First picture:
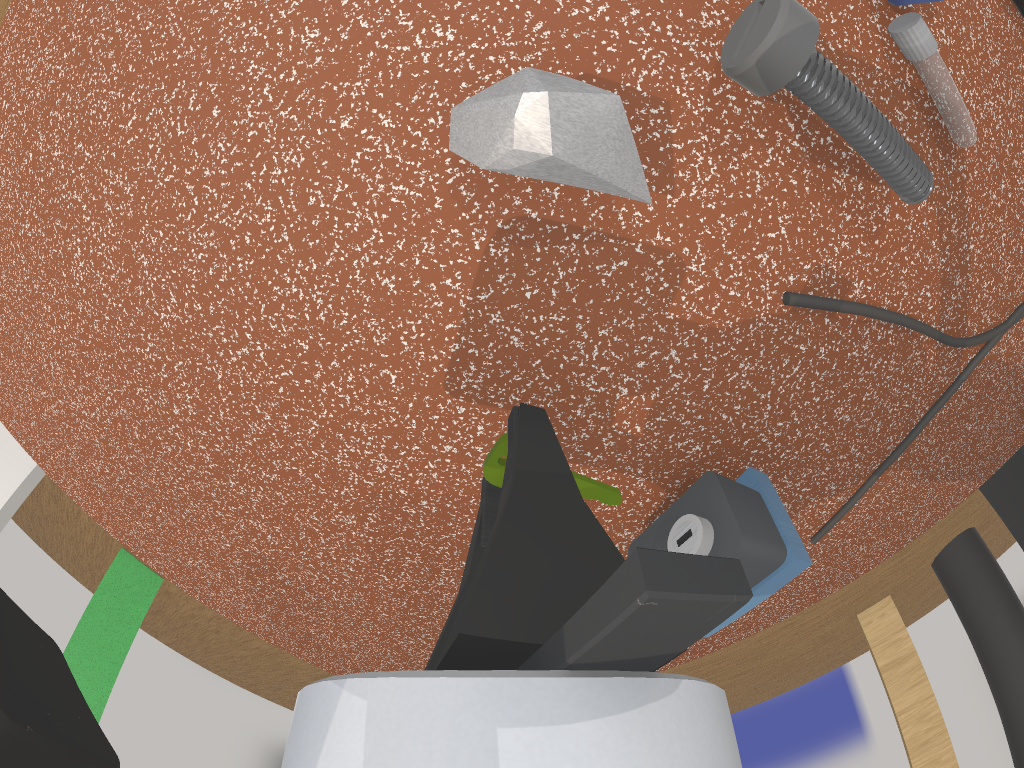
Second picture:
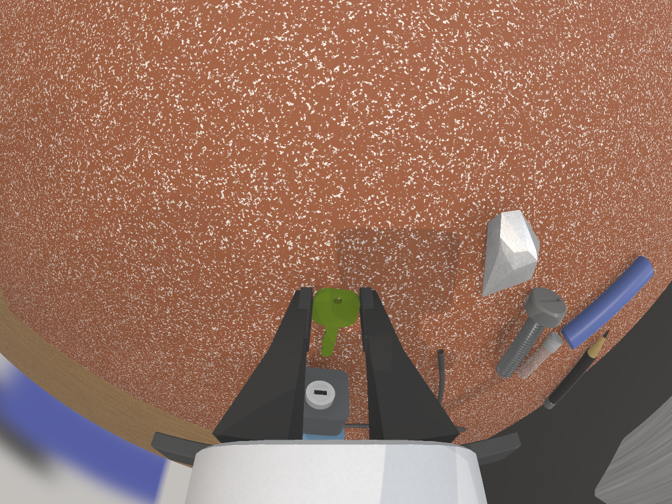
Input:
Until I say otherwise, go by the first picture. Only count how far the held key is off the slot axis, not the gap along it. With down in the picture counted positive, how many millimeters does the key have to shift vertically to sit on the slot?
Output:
5.6 mm
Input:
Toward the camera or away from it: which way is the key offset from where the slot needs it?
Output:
Away
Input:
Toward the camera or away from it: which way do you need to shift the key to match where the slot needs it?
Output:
Toward
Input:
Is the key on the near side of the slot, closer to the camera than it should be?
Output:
No
